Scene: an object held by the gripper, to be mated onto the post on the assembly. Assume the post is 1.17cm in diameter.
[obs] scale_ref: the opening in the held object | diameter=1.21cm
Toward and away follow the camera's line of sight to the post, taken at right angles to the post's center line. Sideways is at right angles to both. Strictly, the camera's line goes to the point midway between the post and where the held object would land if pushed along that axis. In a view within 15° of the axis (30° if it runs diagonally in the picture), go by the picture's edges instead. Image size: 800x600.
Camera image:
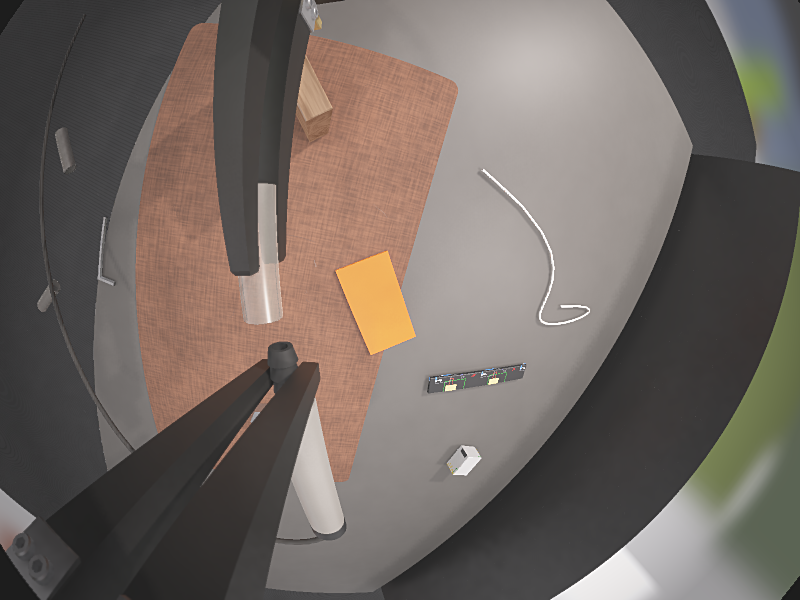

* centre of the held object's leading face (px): [263, 318]
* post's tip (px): [280, 346]
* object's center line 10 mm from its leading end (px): [260, 289]
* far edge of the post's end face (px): [279, 341]
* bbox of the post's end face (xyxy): [267, 341, 292, 352]
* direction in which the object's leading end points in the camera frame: [-0.01, 0.97, 0.23]
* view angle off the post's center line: 66°
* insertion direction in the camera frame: [0.00, 0.97, 0.26]
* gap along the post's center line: 10.8 mm
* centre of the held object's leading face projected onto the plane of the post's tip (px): [268, 346]
